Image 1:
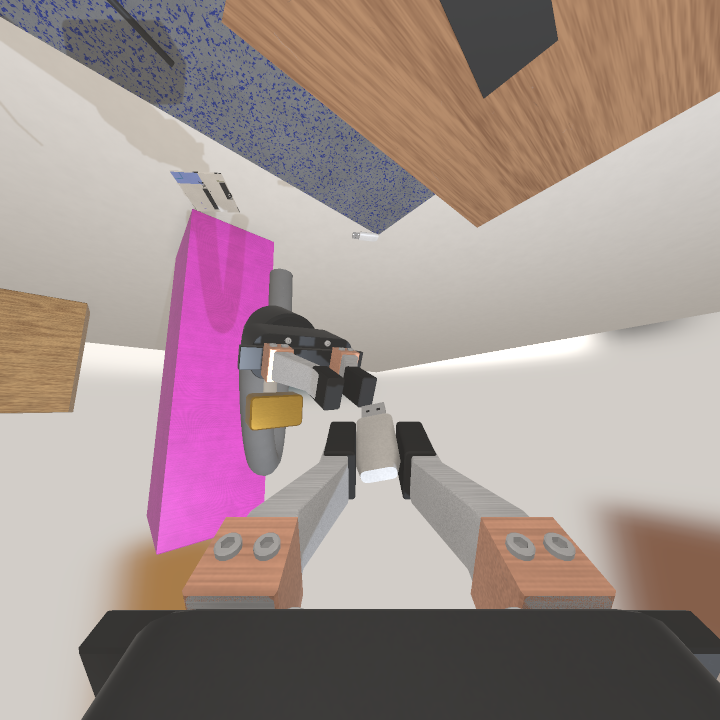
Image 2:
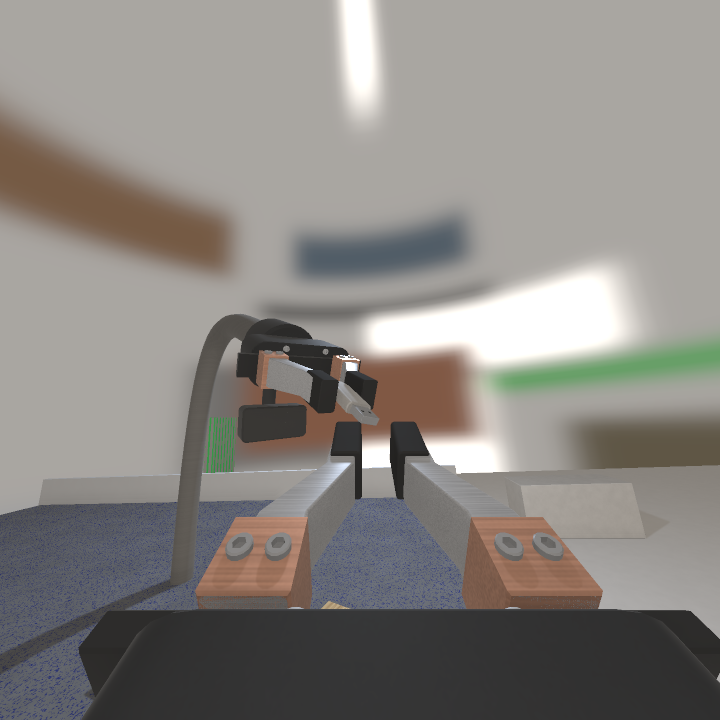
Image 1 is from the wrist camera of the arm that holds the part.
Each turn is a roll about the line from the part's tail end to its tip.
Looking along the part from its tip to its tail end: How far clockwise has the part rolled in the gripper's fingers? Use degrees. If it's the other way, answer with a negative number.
+14
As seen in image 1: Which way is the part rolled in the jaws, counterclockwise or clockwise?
counterclockwise
